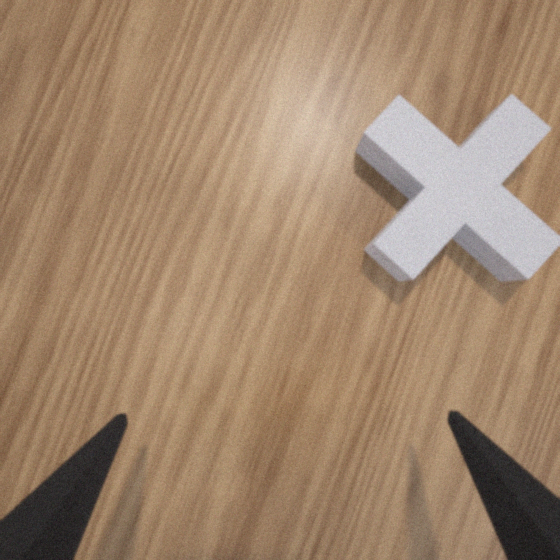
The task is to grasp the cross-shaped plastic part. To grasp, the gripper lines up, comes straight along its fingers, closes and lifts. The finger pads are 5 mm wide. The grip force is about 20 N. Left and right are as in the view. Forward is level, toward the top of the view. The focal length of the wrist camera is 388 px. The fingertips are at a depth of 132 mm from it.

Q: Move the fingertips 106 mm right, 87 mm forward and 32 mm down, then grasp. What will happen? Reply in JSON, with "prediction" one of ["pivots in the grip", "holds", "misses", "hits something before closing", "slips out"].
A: {"prediction": "hits something before closing"}

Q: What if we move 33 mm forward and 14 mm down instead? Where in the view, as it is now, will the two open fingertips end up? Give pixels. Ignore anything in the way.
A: [144, 318] and [430, 315]

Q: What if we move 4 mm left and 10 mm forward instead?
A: [116, 389] and [436, 386]
